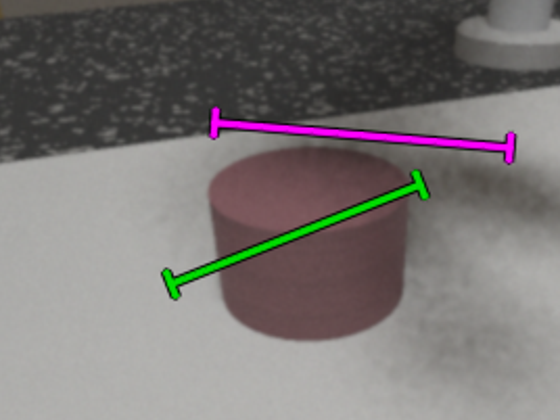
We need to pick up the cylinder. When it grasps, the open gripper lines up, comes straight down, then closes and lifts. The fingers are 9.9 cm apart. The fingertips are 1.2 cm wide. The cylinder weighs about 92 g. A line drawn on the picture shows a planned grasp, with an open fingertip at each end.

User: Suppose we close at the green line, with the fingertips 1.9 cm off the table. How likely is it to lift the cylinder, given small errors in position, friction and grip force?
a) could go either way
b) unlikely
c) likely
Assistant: c
